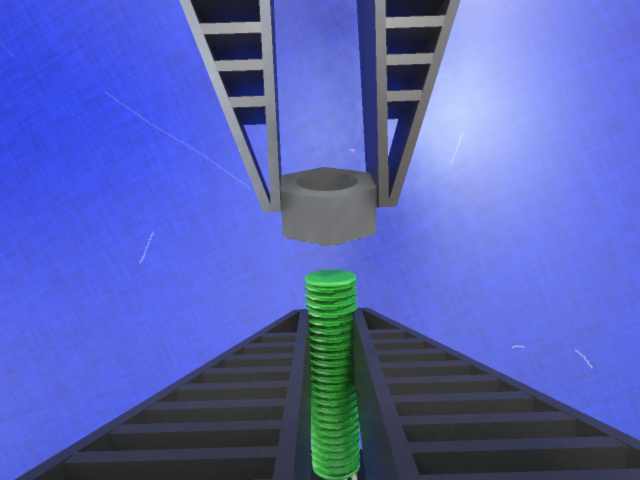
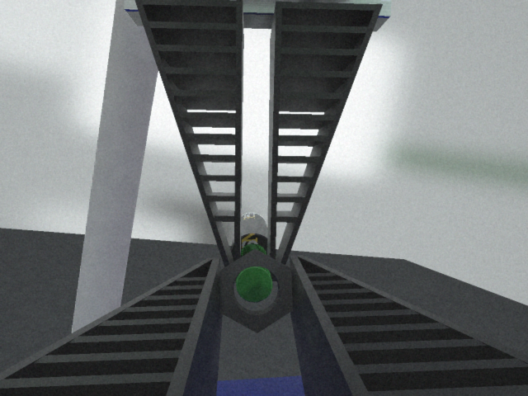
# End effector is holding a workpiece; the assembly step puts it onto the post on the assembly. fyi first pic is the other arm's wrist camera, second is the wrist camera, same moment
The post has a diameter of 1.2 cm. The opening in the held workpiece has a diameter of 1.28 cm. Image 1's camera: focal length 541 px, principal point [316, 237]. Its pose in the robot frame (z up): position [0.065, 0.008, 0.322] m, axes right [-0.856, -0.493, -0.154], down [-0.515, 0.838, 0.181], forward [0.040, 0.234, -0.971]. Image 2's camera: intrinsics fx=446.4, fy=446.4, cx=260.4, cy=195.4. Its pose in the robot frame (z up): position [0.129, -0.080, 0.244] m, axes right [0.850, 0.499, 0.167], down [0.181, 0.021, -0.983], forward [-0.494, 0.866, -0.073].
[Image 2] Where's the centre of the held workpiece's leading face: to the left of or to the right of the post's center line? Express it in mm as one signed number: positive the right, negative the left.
0
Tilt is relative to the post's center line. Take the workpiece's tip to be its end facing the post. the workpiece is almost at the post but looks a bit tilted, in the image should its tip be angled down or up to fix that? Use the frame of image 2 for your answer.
its tip should be angled up.
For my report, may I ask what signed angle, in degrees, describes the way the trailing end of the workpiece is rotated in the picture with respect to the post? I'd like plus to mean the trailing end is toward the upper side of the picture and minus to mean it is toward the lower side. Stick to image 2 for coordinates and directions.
+11°
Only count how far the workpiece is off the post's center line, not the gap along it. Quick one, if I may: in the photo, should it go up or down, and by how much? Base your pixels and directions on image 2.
Down, 2 mm
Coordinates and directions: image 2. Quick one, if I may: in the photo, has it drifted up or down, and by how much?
Up, 2 mm
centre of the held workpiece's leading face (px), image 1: [327, 226]
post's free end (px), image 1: [330, 275]
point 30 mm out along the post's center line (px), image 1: [326, 139]
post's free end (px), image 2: [254, 284]
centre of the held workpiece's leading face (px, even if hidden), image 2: [255, 288]
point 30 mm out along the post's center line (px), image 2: [255, 314]
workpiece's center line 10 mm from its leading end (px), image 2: [256, 290]
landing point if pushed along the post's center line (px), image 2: [255, 278]
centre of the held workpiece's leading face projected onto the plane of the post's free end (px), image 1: [329, 278]
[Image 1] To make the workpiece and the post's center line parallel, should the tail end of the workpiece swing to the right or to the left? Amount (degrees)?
1 deg left
